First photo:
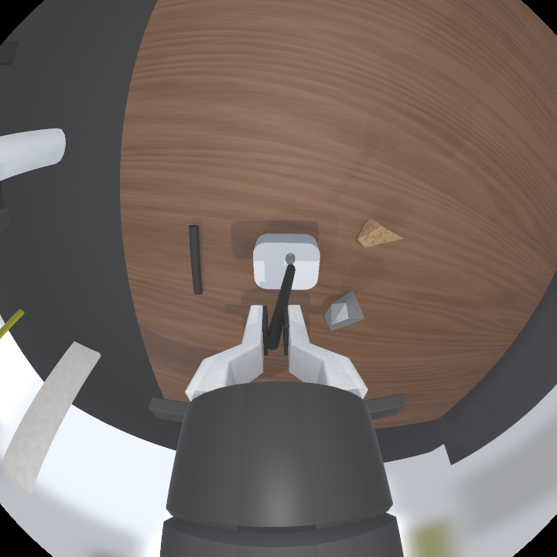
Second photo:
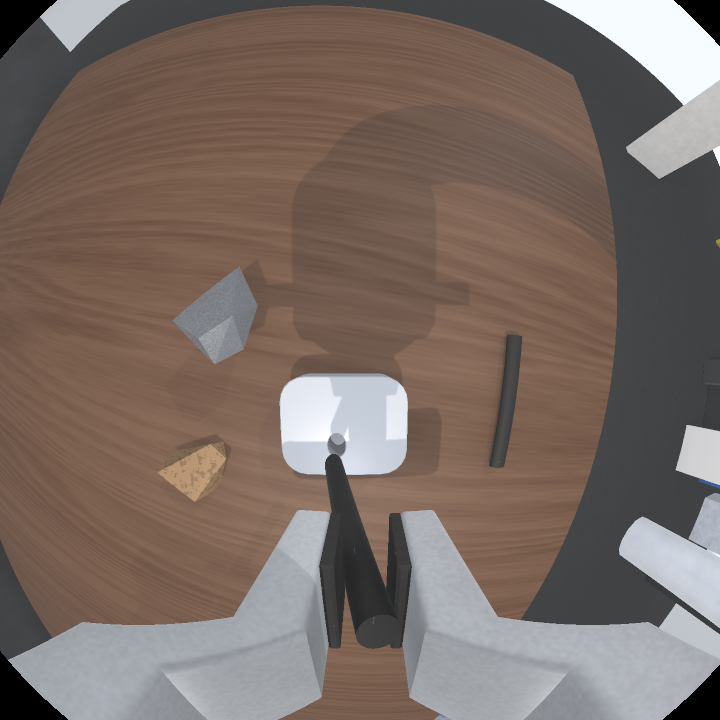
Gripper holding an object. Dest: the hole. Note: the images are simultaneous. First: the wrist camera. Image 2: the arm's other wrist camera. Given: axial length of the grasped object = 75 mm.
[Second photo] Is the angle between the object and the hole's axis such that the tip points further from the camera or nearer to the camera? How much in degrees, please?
1.3° further

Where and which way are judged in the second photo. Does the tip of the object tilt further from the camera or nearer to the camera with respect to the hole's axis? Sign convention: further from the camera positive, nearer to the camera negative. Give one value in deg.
1.3

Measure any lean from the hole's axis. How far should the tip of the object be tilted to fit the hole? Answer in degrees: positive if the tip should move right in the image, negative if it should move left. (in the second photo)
+7.5°

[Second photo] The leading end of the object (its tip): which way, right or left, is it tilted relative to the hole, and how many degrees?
Left, 7.5°

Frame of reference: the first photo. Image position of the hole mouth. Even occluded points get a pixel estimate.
(290, 259)

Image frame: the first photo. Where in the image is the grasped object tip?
(290, 269)

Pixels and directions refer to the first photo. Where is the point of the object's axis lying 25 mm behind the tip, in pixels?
(286, 287)

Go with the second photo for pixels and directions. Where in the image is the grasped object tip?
(333, 465)

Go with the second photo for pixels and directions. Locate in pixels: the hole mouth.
(336, 445)

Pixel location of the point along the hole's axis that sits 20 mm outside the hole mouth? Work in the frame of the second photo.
(334, 461)

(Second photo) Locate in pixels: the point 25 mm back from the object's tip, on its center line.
(340, 496)

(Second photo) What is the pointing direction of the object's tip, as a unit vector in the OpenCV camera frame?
[-0.18, 0.00, 0.98]

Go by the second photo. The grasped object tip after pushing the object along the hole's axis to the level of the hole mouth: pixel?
(336, 448)

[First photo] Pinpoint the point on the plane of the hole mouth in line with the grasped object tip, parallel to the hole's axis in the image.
(290, 257)
